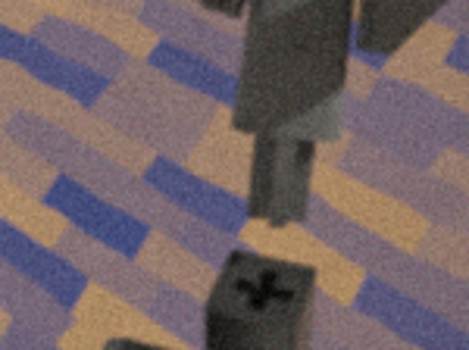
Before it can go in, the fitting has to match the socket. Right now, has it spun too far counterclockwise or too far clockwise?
counterclockwise

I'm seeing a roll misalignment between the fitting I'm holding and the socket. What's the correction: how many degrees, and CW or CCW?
18° CW

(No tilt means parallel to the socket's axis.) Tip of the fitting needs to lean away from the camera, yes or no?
Yes

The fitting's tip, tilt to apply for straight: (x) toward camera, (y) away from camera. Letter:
y

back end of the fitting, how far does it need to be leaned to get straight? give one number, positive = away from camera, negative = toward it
-17°

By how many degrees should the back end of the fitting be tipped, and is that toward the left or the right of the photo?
5°, toward the left.

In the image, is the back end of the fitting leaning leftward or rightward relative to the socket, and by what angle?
Rightward, 5°

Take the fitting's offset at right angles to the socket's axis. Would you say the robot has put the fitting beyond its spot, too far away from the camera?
Yes

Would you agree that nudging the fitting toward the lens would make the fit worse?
No

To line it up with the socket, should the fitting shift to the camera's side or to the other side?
the camera's side

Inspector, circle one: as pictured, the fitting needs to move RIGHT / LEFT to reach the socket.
Left

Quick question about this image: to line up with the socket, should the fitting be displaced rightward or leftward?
It should be displaced leftward.

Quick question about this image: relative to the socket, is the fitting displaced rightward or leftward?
It's displaced rightward.
